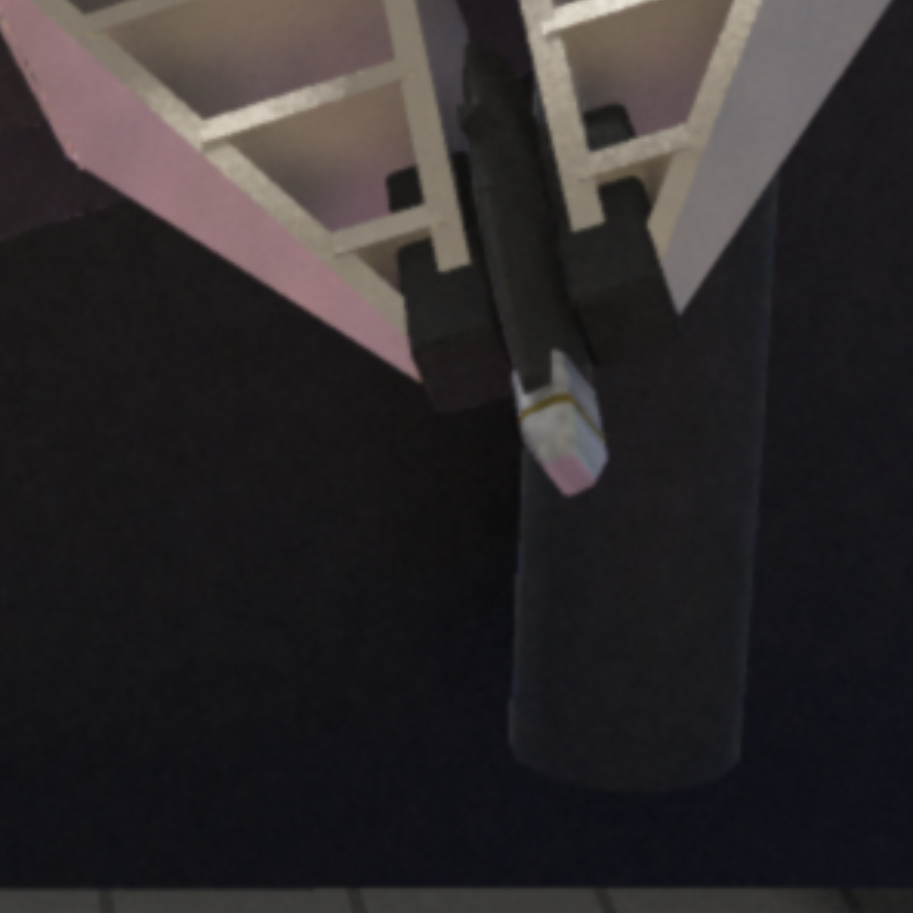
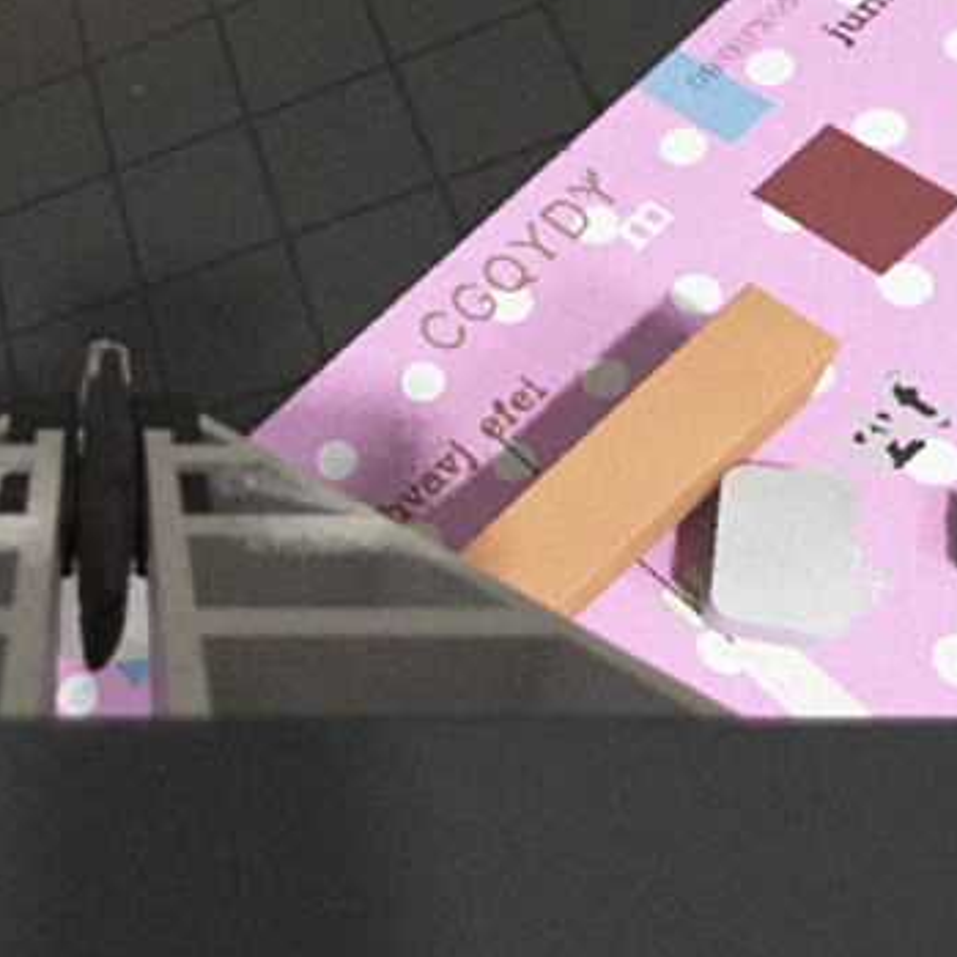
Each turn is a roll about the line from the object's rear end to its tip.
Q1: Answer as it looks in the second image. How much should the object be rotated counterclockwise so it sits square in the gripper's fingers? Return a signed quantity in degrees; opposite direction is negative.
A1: +12

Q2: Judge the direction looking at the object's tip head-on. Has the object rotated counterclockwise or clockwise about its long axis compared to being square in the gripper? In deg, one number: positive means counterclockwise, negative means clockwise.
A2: +12

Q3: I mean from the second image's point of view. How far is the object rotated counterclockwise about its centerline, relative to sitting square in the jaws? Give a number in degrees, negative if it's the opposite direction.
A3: -12

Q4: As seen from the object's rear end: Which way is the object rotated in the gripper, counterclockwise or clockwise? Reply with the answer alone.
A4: clockwise
